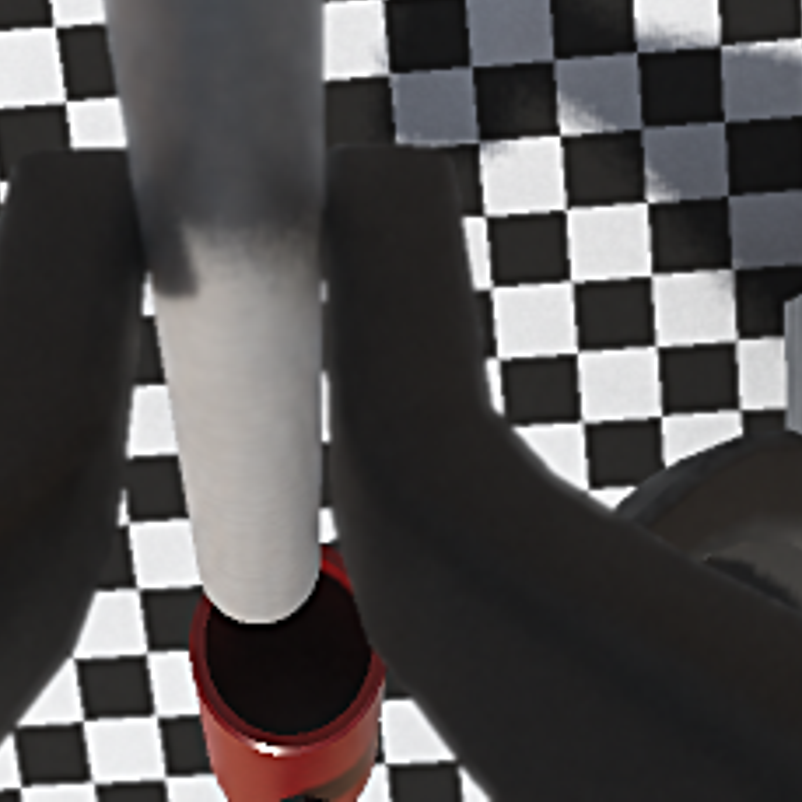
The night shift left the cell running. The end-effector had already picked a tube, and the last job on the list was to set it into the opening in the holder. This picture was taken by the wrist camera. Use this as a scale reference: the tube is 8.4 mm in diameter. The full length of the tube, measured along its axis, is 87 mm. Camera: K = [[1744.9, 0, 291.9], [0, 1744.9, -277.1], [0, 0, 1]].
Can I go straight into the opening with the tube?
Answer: Yes. It's lined up and straight, so push it straight in.
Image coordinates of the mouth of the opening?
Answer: (288, 640)
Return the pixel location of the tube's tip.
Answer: (258, 556)
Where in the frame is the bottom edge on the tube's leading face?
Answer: (258, 624)
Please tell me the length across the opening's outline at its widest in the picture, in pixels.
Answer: 185
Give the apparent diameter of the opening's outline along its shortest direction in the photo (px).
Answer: 167
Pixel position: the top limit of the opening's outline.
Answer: (288, 550)
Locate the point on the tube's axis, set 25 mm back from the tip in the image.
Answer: (248, 421)
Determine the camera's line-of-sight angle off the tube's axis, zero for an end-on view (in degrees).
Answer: 16
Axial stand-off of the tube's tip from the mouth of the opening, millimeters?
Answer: Unclear from nearly end-on: probably 23 to 40 mm. A side view would settle it.
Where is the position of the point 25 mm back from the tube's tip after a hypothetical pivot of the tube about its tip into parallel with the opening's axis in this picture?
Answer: (248, 421)
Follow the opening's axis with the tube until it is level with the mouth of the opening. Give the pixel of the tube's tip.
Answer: (267, 662)
